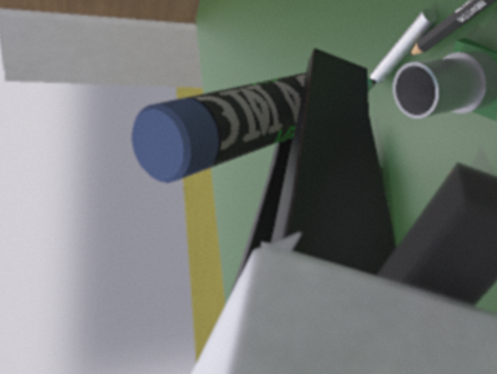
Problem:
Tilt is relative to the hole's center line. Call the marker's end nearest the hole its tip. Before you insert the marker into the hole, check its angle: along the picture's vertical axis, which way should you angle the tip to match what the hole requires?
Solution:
Down

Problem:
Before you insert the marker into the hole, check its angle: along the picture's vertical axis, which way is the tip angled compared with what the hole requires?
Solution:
Up

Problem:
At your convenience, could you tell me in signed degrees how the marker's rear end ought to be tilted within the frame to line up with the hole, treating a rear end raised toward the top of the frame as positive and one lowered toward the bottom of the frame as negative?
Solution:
+4°

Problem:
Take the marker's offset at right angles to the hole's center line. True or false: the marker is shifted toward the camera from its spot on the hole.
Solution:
False

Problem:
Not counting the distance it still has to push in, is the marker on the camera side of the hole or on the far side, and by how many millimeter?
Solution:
On the far side, 9.9 mm.

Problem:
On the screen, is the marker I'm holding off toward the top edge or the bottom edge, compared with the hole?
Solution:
top

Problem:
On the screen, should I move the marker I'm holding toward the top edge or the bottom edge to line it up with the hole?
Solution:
bottom

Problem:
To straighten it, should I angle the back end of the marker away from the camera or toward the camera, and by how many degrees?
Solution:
Away from the camera, 13 degrees

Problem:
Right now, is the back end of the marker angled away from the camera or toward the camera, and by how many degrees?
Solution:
Toward the camera, 13 degrees

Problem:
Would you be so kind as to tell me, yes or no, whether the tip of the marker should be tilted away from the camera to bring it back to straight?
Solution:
No
